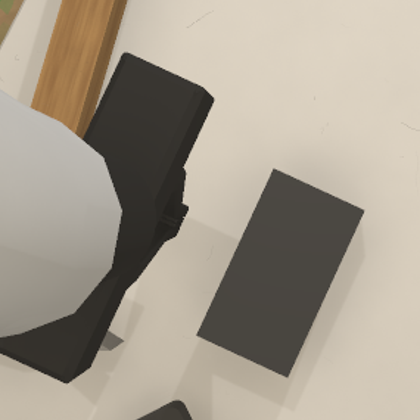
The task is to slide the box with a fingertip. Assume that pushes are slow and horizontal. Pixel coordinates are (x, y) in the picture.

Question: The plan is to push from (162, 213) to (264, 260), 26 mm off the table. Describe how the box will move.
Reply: It slides along with almost no turn.
